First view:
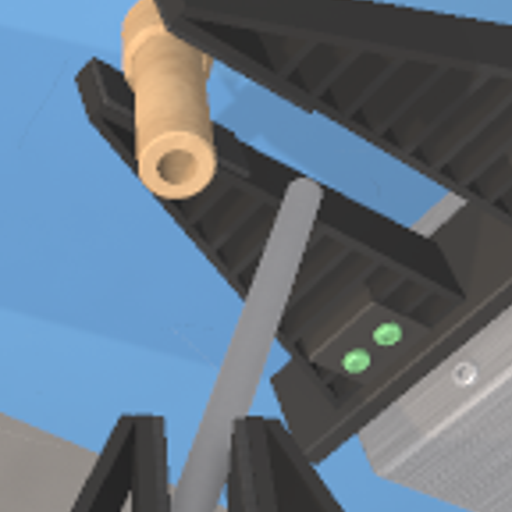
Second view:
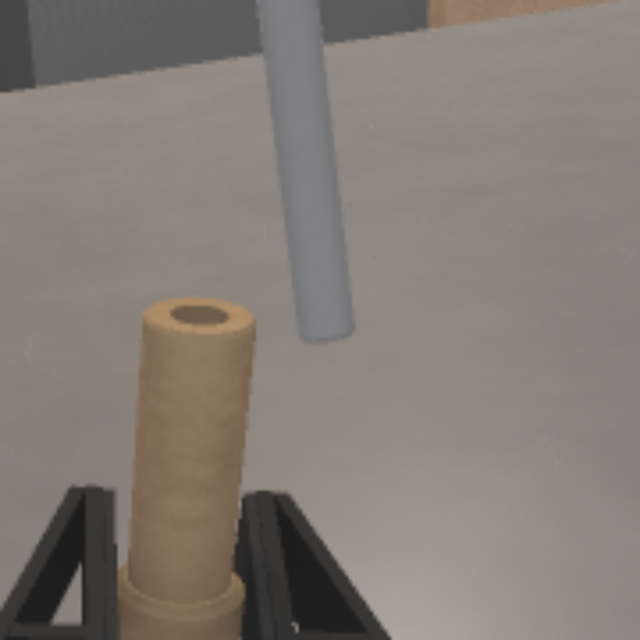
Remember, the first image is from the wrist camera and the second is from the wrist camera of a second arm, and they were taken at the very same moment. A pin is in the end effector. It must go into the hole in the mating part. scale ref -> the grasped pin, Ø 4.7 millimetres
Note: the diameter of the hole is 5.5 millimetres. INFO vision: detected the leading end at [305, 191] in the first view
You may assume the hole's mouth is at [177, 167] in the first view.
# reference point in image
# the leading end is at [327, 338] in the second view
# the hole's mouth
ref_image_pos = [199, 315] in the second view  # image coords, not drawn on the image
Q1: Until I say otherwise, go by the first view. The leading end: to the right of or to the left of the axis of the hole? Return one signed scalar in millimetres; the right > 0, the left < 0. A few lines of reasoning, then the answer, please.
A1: Leading end at [305, 191], hole at [177, 167]
Gap along the axis ≈ 3.5 mm
Pushed straight in, it lands at [302, 177]
Its miss has a component of 122.1 px to the right
Scale that way ≈ 7.45 px/mm
Offset = 122.1 / 7.45 = 16.4 mm
Final answer: 16.4
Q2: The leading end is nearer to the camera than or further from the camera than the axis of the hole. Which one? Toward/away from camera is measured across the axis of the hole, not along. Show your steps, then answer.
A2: The first view: leading end at [305, 191], hole at [177, 167]
The second view: leading end at [327, 338], hole at [199, 315]
Let g be the gap along the axis, d the offset away from the first view's camera, and s the offset to the right in the first view
s ≈ 16.4 mm
In the first view it looks 5.0 mm out along the axis: 0.53 g + 0.85 d - 0.07 s = 5.0
In the second view it looks -1.3 mm out along the axis: 0.94 g - 0.28 d - 0.19 s = -1.3
Solving: g = 3.4 mm, d = 5.1 mm
Final answer: further
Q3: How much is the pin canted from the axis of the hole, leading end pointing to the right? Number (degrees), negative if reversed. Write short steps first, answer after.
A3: Leading end at [305, 191]
50 mm back along its center line: [218, 434]
If it were straight, that would be at [359, 445]
The difference has a component of 138.1 px to the left
At about 9.35 px/mm, that's 138.1 / 9.35 = 14.8 mm
Its back end leans asin(14.8 / 50) = 17° that way, so its leading end points to the right
Final answer: 17
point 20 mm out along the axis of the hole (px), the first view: [185, 252]
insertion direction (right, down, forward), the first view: [0.02, -0.66, 0.75]
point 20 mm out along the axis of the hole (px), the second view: [217, 95]
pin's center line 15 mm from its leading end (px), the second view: [305, 154]
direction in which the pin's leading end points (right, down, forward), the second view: [0.17, 0.96, 0.23]
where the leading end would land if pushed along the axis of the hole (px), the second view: [322, 378]
